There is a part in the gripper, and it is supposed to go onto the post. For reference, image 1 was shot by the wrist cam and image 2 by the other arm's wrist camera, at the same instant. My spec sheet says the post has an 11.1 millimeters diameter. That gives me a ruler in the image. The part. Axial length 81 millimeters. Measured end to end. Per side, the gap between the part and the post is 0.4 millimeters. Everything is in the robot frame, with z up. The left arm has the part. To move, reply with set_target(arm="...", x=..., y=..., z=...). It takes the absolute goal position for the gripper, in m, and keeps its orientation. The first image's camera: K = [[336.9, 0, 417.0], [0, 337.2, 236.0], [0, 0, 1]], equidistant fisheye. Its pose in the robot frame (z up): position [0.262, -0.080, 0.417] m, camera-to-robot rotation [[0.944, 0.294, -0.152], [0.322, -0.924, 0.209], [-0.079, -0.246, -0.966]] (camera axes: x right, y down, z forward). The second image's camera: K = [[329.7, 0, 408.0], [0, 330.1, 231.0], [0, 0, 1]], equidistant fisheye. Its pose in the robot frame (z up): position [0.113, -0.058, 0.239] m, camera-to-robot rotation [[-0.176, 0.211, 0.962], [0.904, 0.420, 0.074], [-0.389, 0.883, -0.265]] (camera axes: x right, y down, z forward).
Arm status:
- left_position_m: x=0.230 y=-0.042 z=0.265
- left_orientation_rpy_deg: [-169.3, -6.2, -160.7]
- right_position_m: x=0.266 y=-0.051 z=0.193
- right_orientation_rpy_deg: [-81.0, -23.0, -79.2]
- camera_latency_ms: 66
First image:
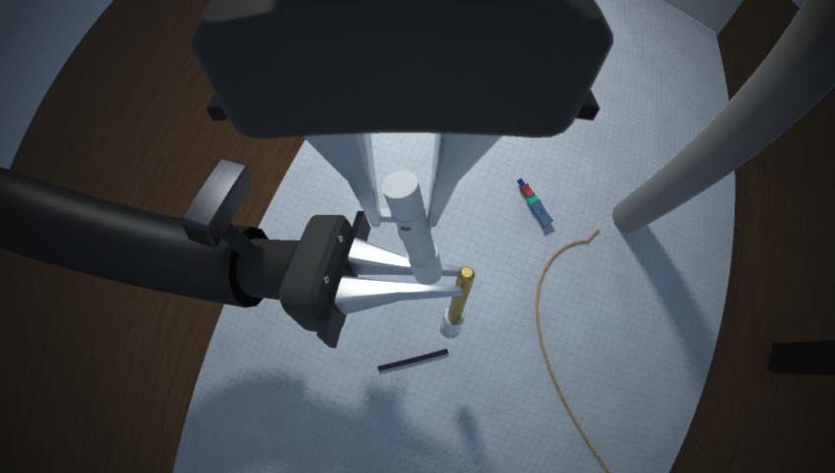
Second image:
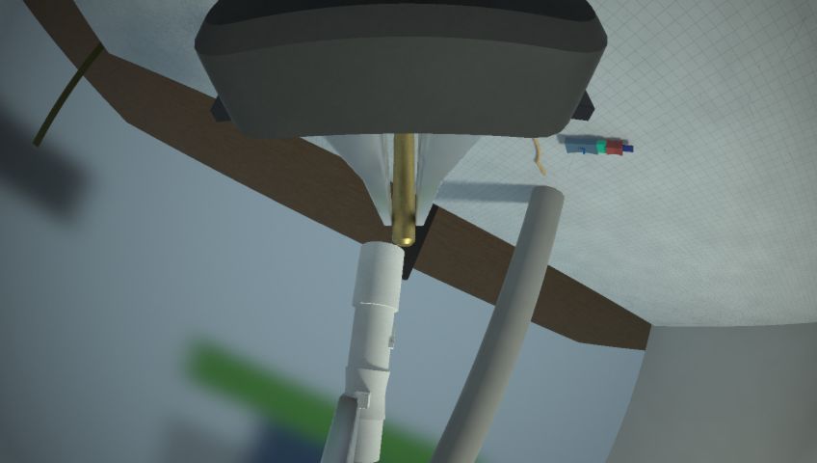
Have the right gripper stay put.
set_target(arm="right", x=0.266, y=-0.051, z=0.193)
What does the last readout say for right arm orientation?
[-81.0, -23.0, -79.2]
